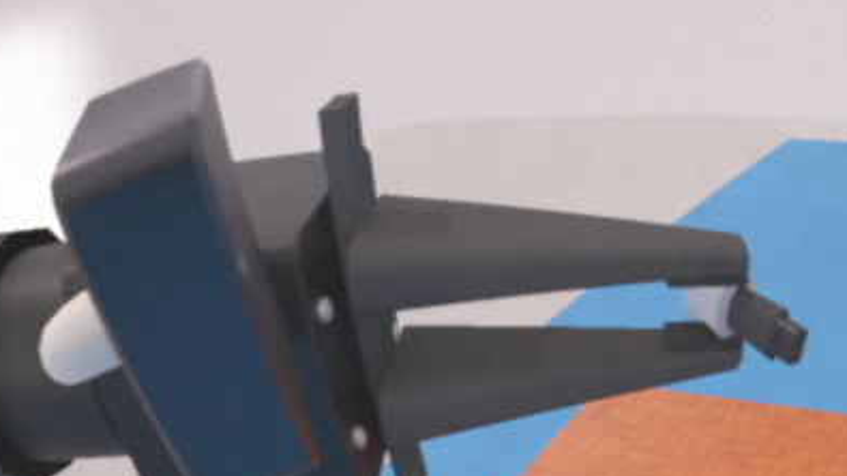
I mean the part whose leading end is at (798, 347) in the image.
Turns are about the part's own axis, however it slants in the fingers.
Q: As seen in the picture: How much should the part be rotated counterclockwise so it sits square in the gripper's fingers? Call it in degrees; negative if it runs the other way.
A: 11

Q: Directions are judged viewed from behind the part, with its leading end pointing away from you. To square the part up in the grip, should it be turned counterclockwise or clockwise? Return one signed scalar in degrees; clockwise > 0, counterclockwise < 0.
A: 11

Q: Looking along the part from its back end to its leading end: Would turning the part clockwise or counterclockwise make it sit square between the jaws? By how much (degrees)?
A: Clockwise, 11°
